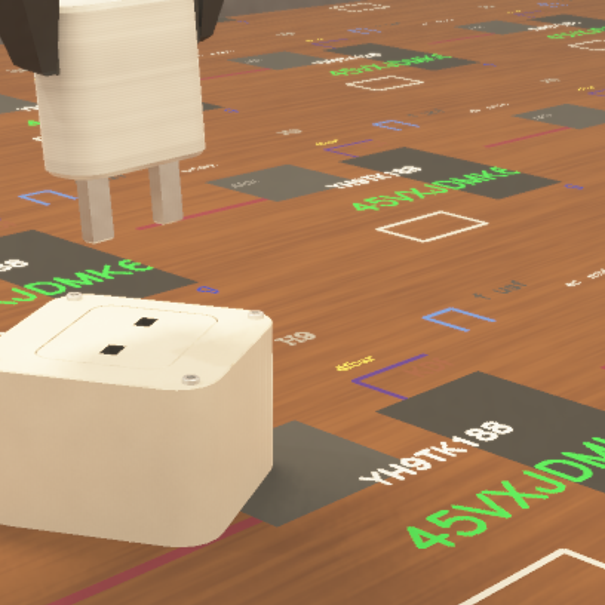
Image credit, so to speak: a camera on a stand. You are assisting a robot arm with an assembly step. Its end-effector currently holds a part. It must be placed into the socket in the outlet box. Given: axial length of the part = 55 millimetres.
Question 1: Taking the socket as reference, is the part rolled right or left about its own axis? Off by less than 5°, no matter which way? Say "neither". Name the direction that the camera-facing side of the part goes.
Left
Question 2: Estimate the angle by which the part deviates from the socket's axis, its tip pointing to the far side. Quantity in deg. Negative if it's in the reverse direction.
-2
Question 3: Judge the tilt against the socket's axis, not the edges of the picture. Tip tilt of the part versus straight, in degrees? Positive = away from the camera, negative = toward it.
-2°
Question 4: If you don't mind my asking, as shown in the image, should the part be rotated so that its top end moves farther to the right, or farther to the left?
Its top end should move 3° farther to the right.
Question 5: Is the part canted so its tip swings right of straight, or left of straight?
Right
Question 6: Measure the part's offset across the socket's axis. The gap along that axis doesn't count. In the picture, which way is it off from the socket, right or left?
right
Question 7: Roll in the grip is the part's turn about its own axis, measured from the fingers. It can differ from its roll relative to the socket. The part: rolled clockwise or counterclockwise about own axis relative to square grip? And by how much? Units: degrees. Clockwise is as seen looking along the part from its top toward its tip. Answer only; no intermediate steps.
0°
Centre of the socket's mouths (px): (129, 335)
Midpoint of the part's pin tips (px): (134, 231)
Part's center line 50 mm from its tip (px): (113, 19)
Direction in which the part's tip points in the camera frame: [0.03, 0.93, 0.36]
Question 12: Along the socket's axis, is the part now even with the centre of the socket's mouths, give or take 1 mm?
No
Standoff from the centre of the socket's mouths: 27 mm
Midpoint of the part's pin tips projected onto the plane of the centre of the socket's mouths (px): (138, 336)
